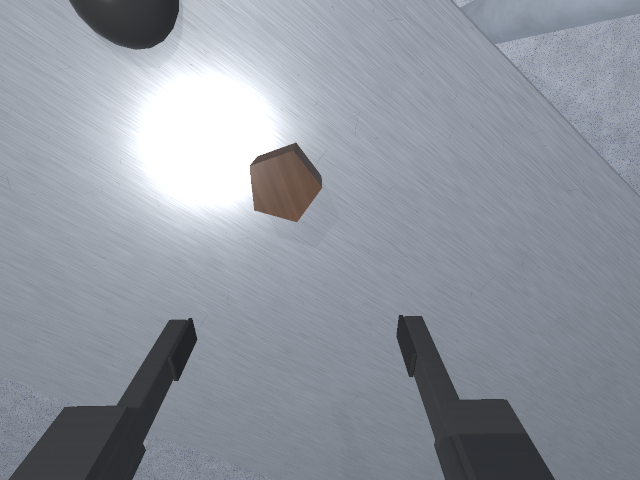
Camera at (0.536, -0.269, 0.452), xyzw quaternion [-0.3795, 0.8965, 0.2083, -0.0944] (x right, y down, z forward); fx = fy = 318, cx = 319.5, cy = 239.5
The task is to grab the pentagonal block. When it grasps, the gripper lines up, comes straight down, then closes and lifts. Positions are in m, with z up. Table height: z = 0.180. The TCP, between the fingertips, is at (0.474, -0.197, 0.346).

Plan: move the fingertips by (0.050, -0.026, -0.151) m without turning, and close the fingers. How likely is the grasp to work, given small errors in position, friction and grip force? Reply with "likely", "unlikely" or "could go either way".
unlikely
